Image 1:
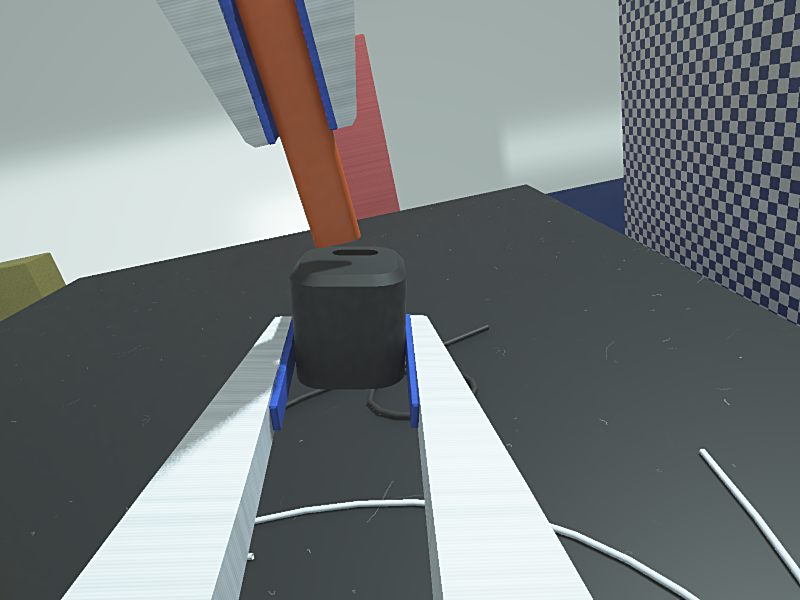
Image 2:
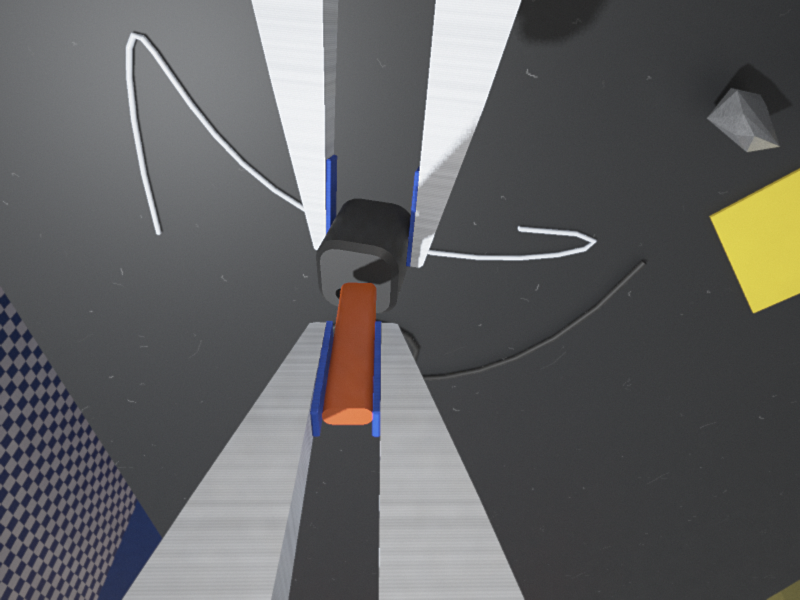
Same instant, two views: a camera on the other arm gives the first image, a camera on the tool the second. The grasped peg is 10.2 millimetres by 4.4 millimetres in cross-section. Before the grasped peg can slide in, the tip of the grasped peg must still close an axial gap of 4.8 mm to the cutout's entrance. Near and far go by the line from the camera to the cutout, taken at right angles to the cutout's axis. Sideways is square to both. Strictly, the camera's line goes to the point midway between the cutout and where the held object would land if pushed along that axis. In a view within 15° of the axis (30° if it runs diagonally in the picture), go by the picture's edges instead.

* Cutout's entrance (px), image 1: [355, 252]
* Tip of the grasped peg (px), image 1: [337, 240]
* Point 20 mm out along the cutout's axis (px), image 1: [353, 164]
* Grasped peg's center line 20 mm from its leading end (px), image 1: [310, 149]
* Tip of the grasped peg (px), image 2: [358, 289]
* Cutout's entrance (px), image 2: [352, 296]
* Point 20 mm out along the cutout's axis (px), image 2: [332, 343]
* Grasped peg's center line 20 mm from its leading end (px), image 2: [355, 329]
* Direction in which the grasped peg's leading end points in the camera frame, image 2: [-0.03, -0.53, 0.85]
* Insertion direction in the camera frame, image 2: [0.20, -0.65, 0.73]
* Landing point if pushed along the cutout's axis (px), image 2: [363, 279]
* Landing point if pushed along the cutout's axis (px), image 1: [338, 261]
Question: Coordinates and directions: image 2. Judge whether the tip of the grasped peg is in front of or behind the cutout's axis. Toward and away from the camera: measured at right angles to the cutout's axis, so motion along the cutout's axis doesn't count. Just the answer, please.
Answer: In front
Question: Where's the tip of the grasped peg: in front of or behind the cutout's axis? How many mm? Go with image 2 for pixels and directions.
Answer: 8.2 mm in front
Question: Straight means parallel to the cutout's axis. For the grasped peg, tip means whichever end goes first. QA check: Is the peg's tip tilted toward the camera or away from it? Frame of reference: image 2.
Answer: The tip is tilted 14° away from the camera.
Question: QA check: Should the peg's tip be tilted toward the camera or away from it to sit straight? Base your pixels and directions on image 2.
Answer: The tip should be tilted 14° toward the camera.
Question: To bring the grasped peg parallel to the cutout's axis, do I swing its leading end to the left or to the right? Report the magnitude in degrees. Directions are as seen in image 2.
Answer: 9° right
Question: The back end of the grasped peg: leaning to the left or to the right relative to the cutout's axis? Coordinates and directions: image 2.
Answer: Right
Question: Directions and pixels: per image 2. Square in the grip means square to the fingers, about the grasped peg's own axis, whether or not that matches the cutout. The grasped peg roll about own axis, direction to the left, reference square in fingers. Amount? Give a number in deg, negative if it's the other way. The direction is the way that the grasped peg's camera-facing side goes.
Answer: 0
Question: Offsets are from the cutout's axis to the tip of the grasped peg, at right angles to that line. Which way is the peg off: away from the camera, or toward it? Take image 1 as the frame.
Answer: toward
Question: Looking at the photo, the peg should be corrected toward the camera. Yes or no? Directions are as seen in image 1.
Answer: No
